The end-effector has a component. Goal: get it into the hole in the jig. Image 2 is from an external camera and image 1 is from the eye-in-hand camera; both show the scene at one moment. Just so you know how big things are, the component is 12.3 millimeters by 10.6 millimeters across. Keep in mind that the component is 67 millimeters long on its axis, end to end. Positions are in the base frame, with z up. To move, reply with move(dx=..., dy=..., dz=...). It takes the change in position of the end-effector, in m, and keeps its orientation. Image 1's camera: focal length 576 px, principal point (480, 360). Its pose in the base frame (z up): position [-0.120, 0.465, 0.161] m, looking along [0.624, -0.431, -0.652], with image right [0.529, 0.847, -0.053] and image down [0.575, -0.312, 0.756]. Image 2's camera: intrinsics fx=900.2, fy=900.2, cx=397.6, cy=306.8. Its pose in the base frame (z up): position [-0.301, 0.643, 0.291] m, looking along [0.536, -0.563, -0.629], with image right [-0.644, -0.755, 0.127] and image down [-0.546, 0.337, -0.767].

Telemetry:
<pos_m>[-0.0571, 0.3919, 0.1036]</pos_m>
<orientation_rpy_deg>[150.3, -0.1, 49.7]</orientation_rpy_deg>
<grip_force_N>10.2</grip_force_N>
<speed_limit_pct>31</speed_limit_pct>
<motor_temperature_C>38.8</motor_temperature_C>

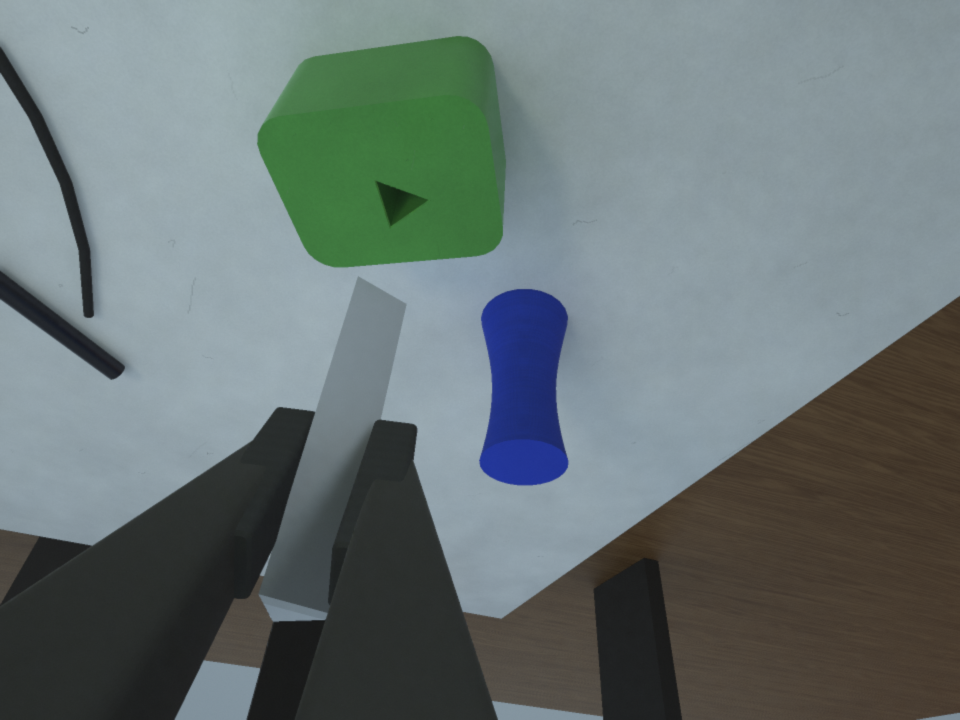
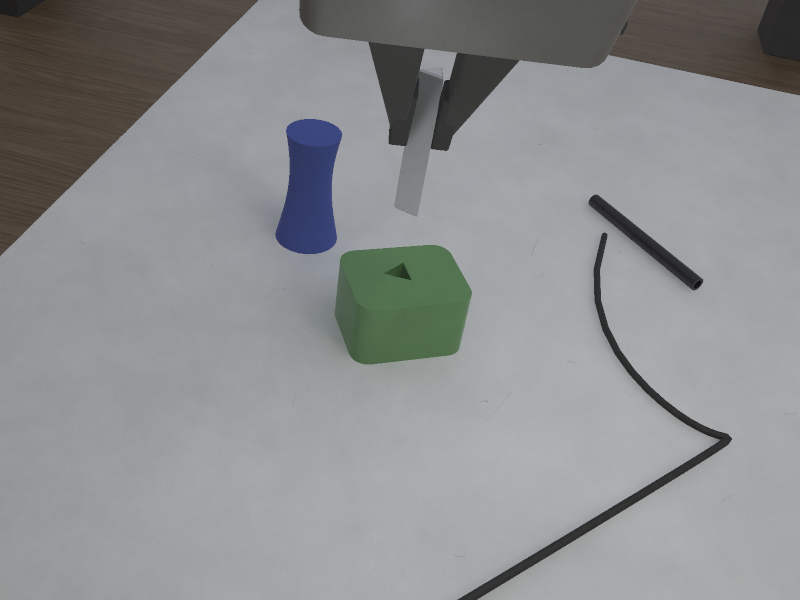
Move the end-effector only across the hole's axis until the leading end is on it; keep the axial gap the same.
move(dx=-0.0001, dy=0.0001, dz=0.0000)
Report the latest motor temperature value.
38.8 C
